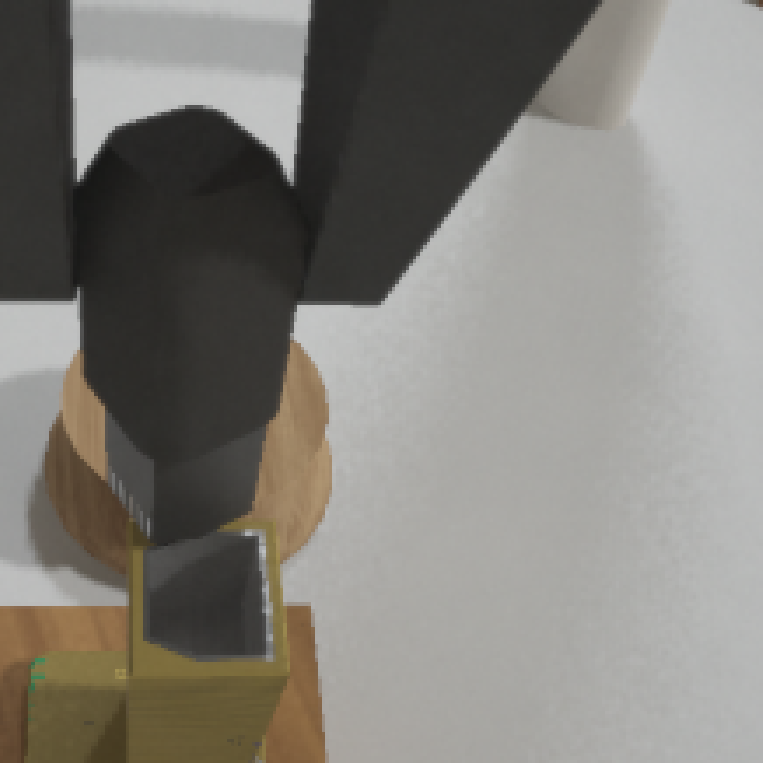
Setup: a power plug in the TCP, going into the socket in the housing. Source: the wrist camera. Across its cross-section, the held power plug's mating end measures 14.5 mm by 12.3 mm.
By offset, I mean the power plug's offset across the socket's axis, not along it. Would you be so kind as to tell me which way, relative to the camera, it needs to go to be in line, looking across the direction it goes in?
Toward the camera

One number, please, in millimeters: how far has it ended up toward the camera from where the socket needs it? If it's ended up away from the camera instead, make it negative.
-12.5 mm

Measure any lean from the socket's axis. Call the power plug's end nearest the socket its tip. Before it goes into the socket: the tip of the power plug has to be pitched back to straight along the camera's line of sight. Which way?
Away from the lens

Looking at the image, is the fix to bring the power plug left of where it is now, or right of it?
The fix is to bring it right.

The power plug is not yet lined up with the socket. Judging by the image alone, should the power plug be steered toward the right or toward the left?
Toward the right

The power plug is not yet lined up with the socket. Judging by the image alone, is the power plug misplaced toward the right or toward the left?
Toward the left

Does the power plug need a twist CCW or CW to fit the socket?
It needs a 30° twist CW.

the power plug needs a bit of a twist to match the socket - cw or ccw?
cw
